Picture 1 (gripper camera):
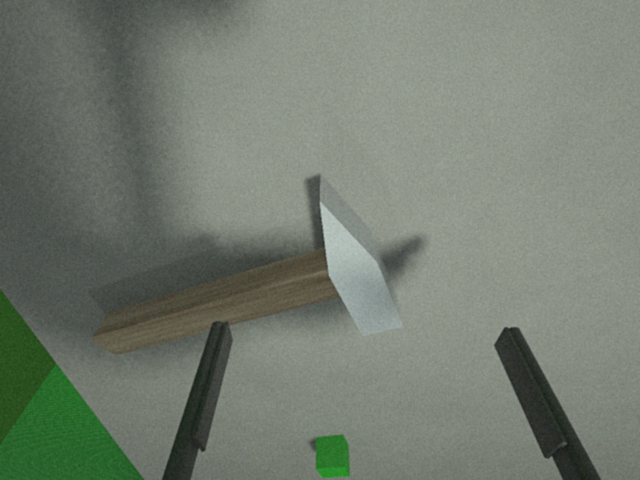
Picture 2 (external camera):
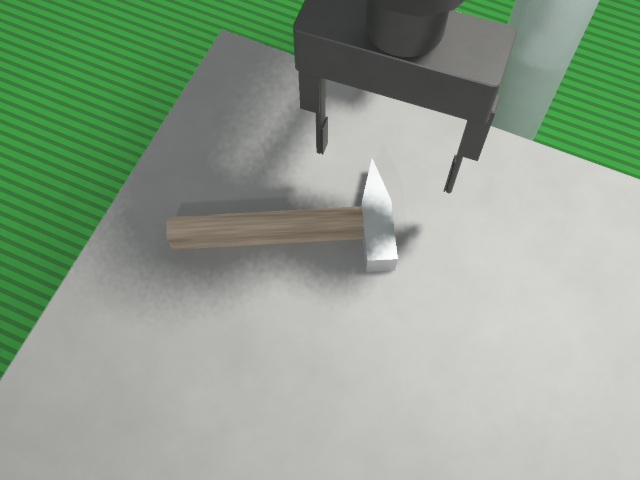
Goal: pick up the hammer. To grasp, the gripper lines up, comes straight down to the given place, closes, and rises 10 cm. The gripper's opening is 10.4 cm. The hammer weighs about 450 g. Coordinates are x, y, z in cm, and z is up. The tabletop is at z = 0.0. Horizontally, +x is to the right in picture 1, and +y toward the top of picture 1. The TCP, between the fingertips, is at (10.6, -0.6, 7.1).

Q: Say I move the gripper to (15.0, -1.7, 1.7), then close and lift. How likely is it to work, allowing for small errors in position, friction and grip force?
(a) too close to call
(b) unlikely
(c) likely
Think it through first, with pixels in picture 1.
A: Open fingertips: (338, 259) and (534, 263)
Their height above the table: 1.7 cm
Way in: a finger hits the hammer at (337, 277).
Answer: b

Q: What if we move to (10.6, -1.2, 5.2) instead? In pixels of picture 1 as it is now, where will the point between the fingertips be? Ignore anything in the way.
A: (359, 305)

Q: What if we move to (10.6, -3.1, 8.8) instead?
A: (363, 407)

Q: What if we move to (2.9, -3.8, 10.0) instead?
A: (162, 447)
